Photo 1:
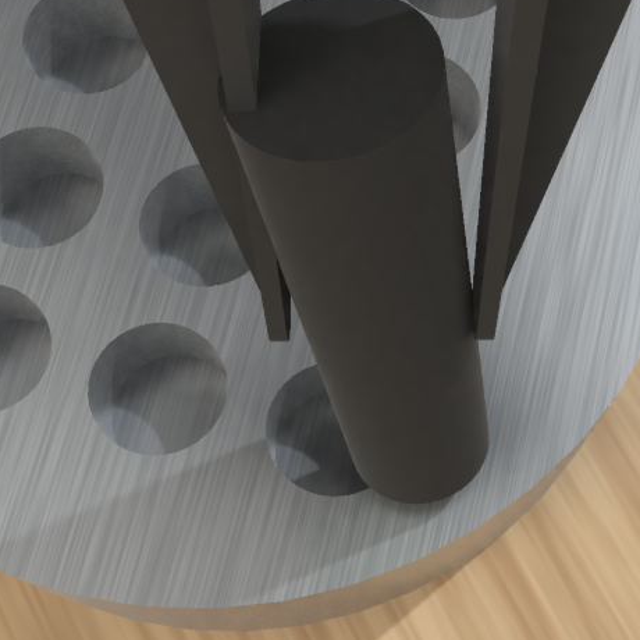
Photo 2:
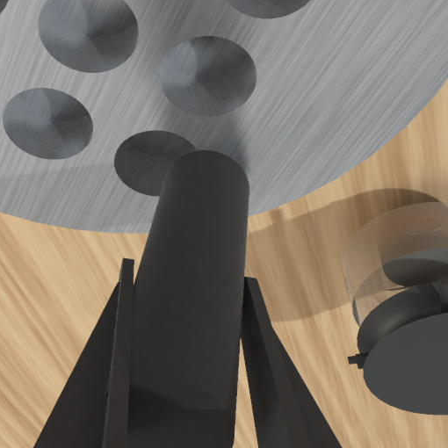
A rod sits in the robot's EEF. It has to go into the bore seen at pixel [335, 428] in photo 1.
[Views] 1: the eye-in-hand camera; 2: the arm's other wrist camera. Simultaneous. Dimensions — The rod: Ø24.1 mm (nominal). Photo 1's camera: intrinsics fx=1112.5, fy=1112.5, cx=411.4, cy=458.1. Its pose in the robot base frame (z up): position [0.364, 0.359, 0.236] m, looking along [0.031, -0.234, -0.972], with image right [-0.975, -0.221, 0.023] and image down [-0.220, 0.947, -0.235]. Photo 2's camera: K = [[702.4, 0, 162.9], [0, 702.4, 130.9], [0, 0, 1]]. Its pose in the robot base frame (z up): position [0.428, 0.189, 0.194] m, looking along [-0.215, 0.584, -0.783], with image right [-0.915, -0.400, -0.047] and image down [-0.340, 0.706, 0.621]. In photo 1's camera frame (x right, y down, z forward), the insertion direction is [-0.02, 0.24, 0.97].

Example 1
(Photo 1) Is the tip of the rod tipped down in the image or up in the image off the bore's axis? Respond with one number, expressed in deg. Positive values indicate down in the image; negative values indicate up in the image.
12
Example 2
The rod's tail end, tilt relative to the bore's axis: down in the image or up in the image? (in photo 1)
up
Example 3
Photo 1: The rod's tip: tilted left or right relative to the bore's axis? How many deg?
right, 8°
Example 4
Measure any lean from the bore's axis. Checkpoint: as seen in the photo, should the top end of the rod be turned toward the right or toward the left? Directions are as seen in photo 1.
right
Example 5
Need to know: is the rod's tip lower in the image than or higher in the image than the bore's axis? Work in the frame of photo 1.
lower
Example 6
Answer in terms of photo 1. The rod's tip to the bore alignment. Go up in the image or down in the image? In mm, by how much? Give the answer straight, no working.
up, 3 mm
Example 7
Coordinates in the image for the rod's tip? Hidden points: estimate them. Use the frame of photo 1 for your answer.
[419, 440]
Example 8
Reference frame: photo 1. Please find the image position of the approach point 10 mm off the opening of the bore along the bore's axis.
[332, 412]
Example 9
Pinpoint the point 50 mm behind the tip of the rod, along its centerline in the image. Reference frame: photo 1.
[378, 269]
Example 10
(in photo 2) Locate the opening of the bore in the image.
[157, 164]
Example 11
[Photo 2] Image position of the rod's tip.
[206, 188]
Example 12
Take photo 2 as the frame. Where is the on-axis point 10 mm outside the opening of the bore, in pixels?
[155, 189]
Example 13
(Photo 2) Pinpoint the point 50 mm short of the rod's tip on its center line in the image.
[186, 300]
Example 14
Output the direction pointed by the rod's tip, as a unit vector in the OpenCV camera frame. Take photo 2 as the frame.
[0.14, -0.41, 0.90]
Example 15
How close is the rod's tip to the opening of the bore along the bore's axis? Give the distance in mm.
3 mm
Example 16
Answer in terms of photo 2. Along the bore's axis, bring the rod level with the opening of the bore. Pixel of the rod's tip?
[206, 181]
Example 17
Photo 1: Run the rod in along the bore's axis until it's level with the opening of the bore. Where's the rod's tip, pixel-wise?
[419, 444]
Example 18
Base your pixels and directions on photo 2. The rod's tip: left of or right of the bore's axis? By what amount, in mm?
right, 14 mm
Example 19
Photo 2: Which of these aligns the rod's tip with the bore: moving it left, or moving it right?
left
